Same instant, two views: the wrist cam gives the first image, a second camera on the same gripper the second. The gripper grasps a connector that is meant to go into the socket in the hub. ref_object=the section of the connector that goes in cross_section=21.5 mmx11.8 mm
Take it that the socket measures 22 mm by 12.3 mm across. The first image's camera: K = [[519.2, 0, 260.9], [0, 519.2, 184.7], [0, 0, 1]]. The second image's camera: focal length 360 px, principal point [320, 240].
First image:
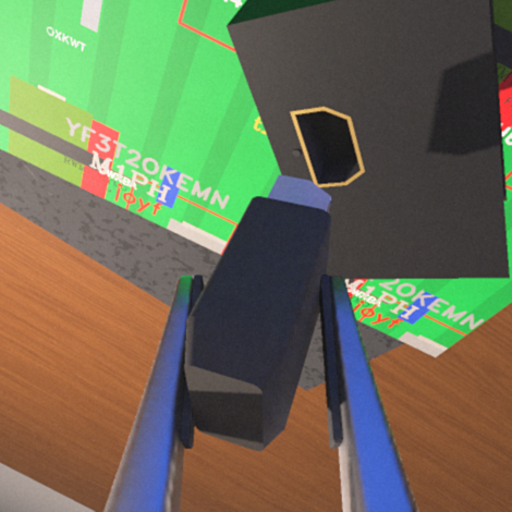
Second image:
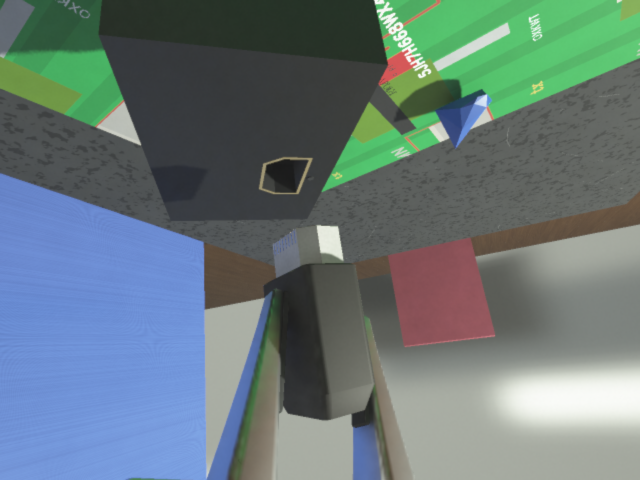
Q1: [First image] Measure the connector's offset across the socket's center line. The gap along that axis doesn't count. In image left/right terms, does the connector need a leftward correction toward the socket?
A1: No

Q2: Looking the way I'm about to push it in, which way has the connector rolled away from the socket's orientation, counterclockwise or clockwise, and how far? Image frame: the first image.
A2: Clockwise, 18°.

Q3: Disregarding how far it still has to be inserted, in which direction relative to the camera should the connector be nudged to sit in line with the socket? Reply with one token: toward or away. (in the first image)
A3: toward

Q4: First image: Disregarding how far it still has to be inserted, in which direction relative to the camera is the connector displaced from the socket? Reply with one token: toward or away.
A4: away

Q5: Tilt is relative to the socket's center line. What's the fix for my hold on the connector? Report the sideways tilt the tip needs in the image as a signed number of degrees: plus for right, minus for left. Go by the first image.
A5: -3°

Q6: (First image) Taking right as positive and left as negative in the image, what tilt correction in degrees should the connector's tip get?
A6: -3°
